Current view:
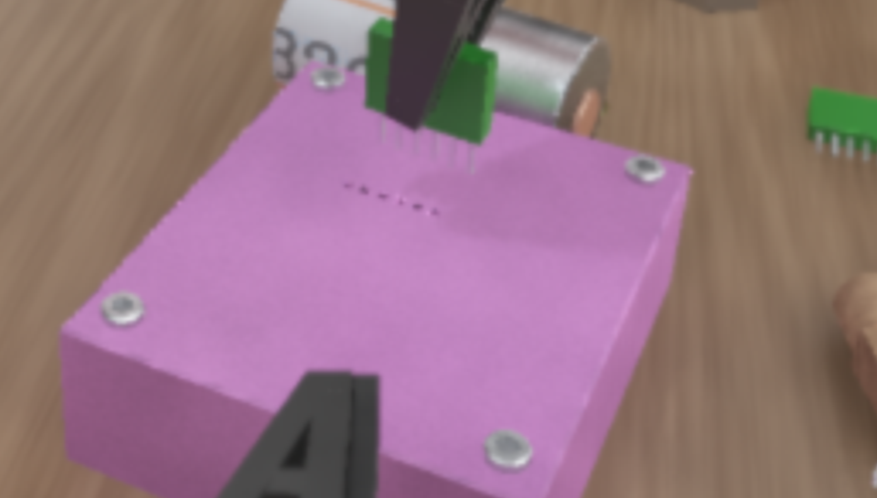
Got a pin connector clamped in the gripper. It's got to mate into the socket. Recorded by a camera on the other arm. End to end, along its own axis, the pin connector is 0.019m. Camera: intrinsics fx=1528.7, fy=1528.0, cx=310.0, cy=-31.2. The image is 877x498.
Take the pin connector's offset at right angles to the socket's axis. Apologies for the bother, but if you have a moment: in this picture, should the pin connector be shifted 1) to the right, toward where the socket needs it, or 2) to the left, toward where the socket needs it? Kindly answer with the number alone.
2
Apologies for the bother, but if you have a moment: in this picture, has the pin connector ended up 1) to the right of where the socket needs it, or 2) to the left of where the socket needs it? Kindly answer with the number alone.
1
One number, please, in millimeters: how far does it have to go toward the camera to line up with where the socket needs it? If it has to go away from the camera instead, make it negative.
-4.0 mm
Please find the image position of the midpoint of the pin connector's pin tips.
(424, 156)
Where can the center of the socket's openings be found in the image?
(391, 198)
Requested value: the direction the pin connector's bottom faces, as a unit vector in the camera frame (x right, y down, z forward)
[-0.01, 0.85, 0.53]
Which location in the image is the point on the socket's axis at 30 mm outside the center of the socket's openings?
(405, 6)
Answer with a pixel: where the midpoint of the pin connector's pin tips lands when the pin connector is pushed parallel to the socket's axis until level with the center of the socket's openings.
(419, 218)
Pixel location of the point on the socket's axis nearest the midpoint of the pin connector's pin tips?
(395, 136)
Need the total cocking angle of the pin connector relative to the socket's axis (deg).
4 deg
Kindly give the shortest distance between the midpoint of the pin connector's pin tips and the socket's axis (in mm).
5.6 mm
